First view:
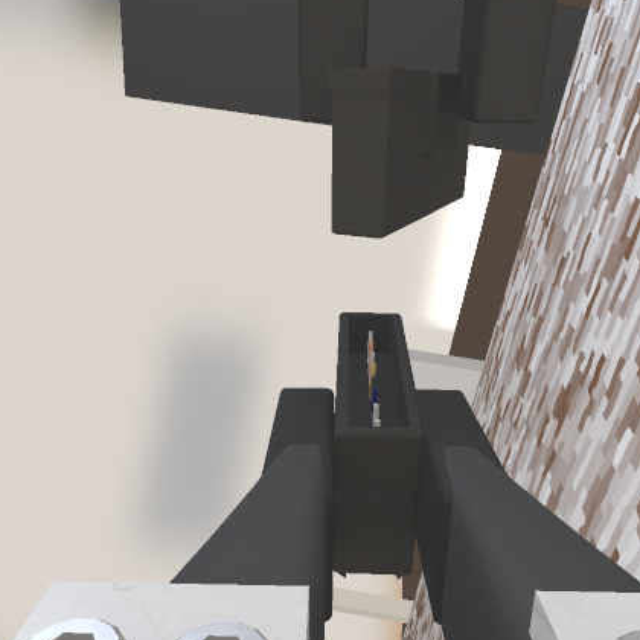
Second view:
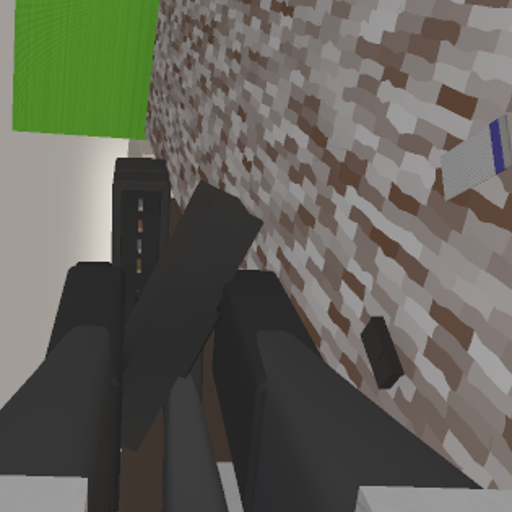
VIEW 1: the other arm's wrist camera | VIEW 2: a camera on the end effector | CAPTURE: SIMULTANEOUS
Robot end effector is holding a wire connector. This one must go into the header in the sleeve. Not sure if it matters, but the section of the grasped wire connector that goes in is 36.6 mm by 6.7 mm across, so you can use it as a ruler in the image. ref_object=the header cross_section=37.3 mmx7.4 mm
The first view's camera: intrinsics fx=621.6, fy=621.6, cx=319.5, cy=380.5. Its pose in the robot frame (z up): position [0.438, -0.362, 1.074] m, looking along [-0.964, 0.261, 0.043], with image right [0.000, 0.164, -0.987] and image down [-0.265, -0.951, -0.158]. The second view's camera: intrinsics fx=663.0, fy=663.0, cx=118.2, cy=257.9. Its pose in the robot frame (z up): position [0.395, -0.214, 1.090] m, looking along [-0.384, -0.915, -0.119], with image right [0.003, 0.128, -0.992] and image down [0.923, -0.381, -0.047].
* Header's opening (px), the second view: [138, 283]
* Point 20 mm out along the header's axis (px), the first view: [380, 225]
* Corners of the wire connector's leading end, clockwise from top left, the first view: [331, 234], [424, 195], [463, 198], [382, 239]
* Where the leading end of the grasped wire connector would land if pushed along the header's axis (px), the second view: [161, 248]

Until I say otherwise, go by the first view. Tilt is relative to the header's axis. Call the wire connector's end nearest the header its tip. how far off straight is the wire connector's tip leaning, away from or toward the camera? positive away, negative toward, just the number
-2.4°

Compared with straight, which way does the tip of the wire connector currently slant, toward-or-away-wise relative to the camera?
Toward the camera
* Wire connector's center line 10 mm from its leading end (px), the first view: [412, 138]
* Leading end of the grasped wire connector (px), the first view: [407, 213]

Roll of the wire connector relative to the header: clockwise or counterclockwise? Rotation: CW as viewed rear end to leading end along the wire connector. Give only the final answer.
Clockwise
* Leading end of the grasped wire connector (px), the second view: [166, 288]
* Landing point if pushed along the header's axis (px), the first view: [399, 341]

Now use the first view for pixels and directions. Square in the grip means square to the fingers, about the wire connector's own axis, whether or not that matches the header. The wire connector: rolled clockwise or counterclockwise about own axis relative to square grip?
Clockwise
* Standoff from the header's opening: 20 mm
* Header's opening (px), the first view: [374, 361]

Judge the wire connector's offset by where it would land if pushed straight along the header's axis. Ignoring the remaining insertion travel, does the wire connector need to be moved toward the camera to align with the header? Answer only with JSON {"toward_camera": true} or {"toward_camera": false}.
{"toward_camera": true}

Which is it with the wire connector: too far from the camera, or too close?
Too far from the camera, 8 mm.
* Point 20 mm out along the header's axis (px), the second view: [139, 329]
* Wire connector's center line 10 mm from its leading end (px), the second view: [169, 311]

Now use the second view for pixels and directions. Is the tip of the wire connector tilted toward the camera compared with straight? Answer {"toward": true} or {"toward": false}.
{"toward": false}
